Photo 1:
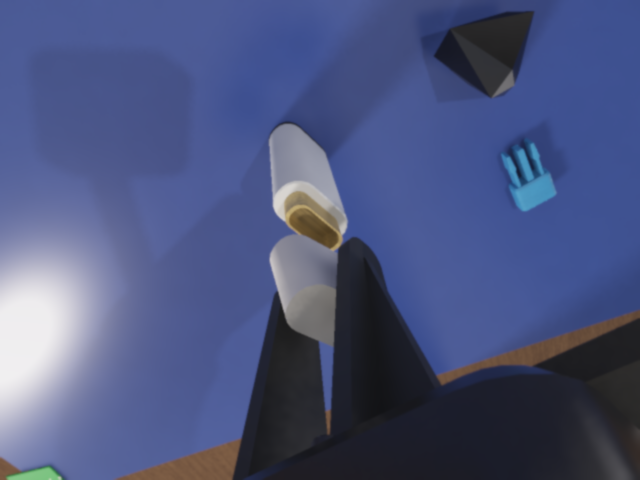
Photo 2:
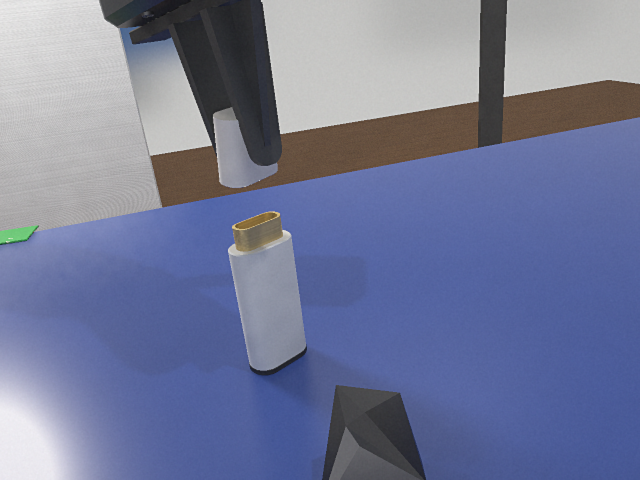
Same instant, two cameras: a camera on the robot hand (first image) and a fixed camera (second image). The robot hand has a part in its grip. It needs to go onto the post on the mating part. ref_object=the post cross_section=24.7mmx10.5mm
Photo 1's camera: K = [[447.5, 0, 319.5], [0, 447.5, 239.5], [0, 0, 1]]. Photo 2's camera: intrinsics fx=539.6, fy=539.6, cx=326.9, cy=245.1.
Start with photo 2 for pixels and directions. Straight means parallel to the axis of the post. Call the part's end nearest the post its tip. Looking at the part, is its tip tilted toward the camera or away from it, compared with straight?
away

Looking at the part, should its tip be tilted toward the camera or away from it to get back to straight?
toward

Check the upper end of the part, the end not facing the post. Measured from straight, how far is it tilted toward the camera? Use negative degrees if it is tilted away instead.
7.8°

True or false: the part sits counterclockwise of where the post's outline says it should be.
True.

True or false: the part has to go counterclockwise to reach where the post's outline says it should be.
False.

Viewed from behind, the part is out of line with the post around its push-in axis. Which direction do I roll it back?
Clockwise

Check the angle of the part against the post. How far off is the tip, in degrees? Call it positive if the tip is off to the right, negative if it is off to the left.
-4.8°

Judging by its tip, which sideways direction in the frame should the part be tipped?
Right

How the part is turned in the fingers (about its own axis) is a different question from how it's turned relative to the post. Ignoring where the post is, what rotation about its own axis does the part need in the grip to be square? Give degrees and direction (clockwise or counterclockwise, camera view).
9.1° clockwise

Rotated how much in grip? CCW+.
+9.1°

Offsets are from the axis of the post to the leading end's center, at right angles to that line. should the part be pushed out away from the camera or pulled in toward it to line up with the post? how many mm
pulled in toward the camera, 2.9 mm

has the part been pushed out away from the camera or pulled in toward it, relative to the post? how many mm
pushed out away from the camera, 2.9 mm

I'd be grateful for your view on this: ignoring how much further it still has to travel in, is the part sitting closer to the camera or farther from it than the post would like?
farther
